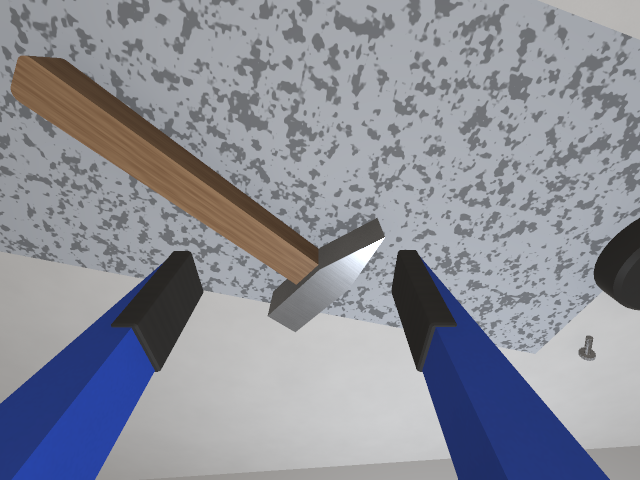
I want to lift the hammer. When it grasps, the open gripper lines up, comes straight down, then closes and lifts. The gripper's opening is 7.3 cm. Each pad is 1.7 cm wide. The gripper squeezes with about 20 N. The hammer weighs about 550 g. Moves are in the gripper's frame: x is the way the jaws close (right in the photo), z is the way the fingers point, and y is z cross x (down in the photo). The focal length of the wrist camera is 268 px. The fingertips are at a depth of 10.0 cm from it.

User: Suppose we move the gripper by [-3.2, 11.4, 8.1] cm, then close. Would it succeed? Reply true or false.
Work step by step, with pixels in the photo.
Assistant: Open fingertips: [231, 319] and [316, 319]
Their height above the table: 1.3 cm
Way in: clear.
The fingers overlap it by 1.5 cm from their tips.
They only catch its edge, so the first finger pushes it aside.
Answer: false
